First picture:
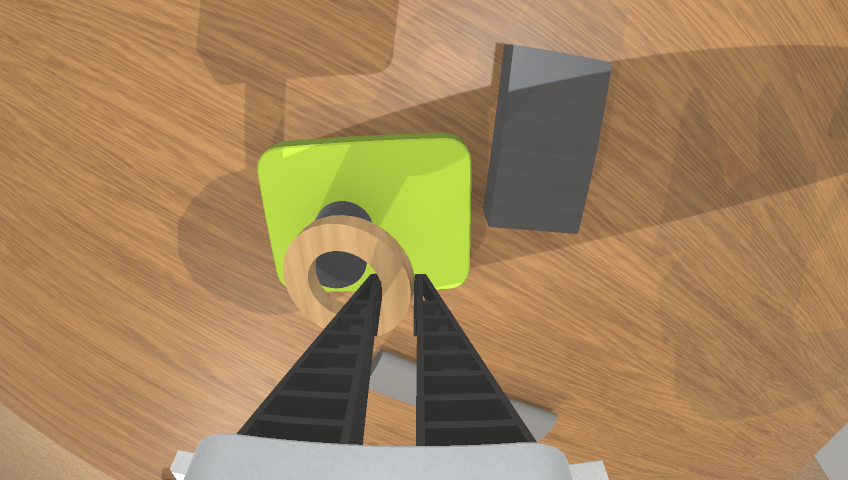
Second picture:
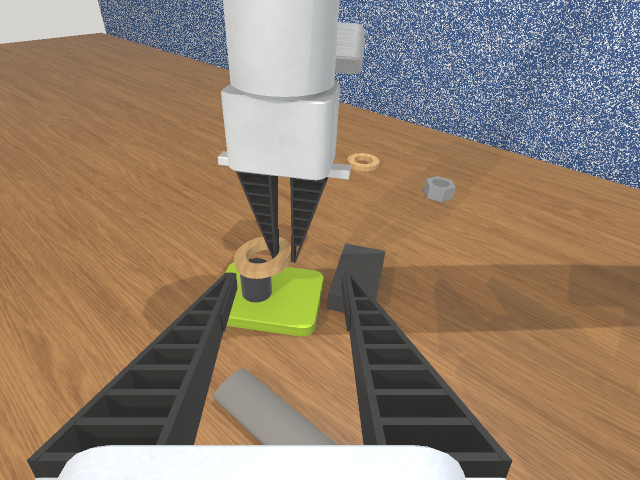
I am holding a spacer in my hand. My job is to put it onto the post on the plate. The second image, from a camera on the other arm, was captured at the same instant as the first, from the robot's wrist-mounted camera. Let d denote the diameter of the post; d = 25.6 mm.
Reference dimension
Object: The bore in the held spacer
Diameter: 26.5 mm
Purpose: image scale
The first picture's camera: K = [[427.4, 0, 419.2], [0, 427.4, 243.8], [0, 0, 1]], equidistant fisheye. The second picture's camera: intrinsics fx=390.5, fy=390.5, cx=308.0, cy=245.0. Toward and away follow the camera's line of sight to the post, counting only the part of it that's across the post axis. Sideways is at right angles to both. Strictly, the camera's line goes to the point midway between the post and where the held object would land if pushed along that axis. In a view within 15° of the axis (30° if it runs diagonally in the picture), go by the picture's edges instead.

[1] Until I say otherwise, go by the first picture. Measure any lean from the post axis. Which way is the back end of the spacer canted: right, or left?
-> It's canted left.

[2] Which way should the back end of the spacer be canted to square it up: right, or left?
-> It should be canted right.

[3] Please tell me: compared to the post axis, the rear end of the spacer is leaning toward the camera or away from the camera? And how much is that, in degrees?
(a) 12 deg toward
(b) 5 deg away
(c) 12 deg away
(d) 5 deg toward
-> b

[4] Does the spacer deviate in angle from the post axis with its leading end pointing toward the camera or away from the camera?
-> toward
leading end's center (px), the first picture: (350, 274)
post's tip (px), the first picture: (332, 259)
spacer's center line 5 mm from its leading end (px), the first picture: (345, 282)
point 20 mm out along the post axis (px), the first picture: (322, 288)
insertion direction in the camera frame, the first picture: [0.00, -0.45, 0.89]
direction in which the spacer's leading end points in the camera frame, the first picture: [0.18, -0.46, 0.87]
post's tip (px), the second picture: (255, 268)
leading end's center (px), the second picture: (264, 259)
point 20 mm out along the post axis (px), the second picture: (253, 248)
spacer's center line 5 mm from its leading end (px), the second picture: (262, 254)
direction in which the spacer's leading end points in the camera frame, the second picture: [0.16, 0.80, 0.58]
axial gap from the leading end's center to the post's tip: 10.5 mm
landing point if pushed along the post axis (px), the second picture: (264, 269)
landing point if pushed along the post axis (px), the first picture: (354, 260)

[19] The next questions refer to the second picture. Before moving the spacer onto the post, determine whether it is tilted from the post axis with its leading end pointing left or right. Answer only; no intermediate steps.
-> right

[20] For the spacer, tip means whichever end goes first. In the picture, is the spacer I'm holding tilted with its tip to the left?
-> No
